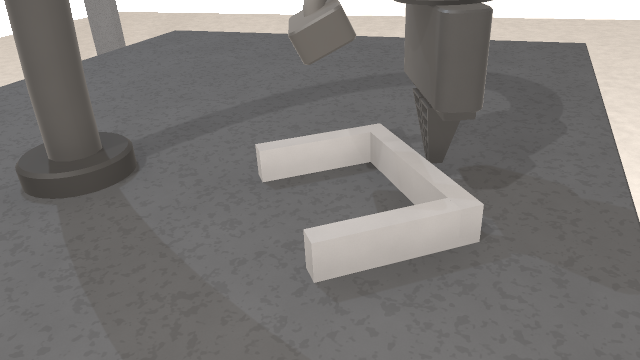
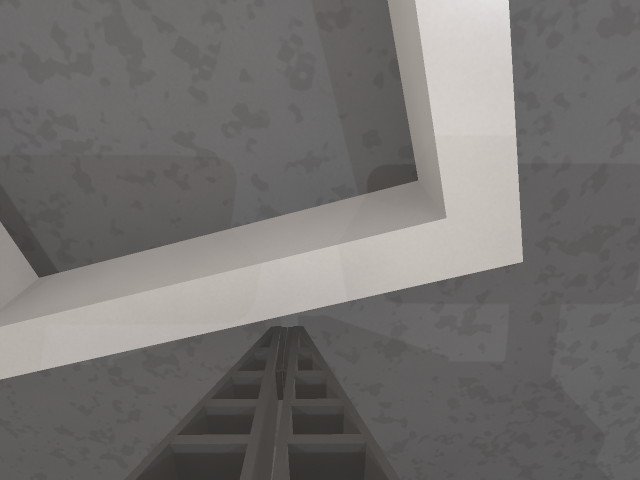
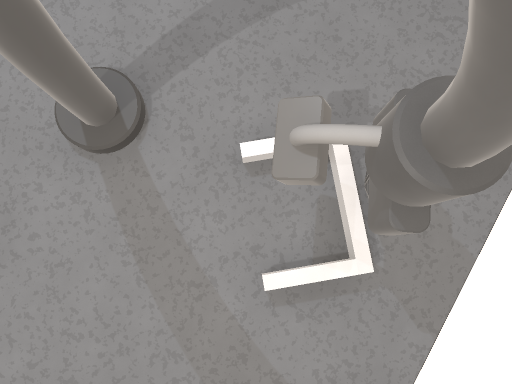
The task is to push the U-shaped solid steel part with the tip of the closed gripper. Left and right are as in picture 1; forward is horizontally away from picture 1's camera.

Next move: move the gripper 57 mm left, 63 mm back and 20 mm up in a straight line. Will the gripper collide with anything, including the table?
Yes
